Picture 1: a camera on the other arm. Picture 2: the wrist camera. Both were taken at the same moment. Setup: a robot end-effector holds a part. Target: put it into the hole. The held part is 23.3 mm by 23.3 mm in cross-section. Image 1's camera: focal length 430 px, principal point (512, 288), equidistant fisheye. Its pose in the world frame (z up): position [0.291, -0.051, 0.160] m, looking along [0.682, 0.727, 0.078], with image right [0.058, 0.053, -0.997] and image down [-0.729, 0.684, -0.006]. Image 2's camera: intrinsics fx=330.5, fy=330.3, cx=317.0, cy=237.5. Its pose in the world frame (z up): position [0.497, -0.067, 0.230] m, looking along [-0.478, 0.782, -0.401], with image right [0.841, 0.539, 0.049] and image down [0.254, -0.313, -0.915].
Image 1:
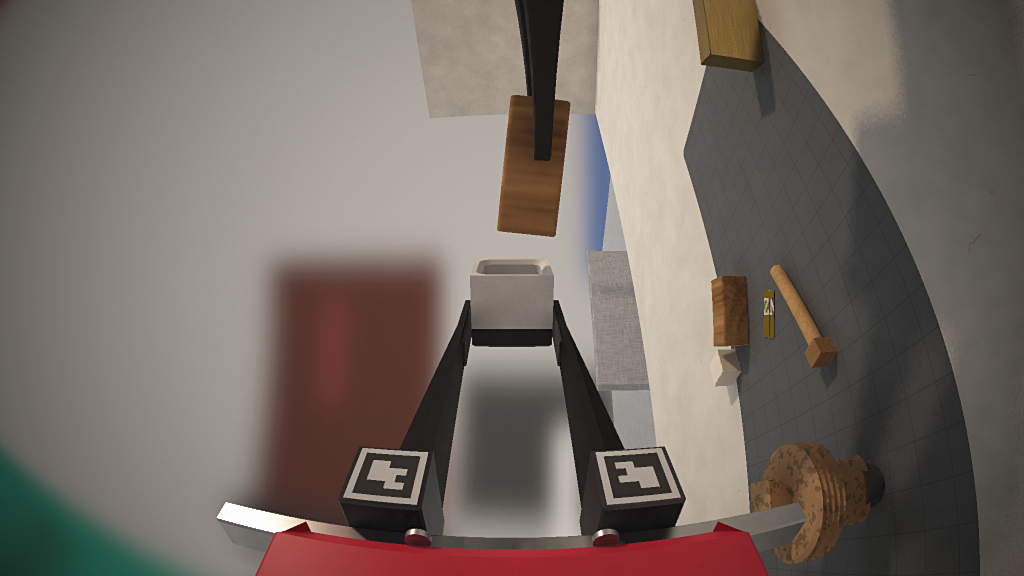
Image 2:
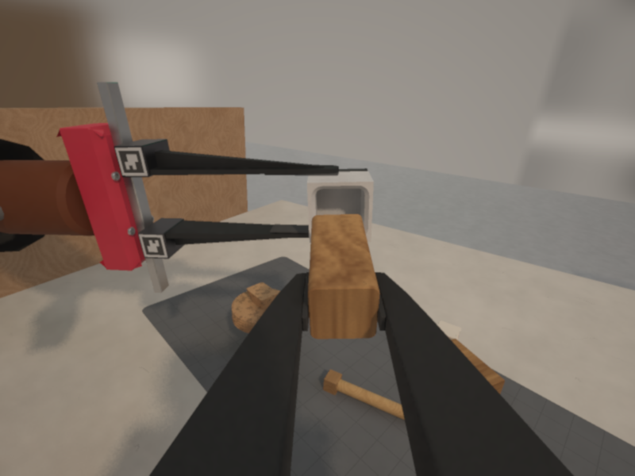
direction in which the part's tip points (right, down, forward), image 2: [0.01, -0.50, 0.86]
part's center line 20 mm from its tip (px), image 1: (530, 182)
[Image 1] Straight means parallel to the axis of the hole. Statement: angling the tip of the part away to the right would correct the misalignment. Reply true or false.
true
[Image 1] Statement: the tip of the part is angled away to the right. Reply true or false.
false
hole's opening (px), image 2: (340, 213)
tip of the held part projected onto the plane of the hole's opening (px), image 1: (525, 267)
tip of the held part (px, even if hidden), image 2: (336, 236)
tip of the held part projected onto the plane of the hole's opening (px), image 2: (335, 223)
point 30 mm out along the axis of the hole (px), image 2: (342, 237)
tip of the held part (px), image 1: (525, 230)
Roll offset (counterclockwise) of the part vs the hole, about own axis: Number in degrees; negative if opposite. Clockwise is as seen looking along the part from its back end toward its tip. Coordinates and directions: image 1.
0.0
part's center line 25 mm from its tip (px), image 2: (339, 266)
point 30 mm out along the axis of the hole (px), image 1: (511, 195)
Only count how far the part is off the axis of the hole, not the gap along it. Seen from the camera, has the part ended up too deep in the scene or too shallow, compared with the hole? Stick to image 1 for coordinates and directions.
Too shallow
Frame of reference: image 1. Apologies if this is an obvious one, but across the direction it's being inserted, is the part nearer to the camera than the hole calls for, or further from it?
nearer
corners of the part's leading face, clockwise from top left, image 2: (312, 215), (361, 214), (359, 255), (314, 256)
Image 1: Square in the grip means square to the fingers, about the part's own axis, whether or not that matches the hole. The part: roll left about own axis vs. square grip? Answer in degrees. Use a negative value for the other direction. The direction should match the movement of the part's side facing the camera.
0.0
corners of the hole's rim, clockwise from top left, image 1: (484, 260), (539, 260), (543, 273), (480, 273)
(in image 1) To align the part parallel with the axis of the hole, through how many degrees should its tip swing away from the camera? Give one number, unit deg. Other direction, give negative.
0.8
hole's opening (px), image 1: (511, 266)
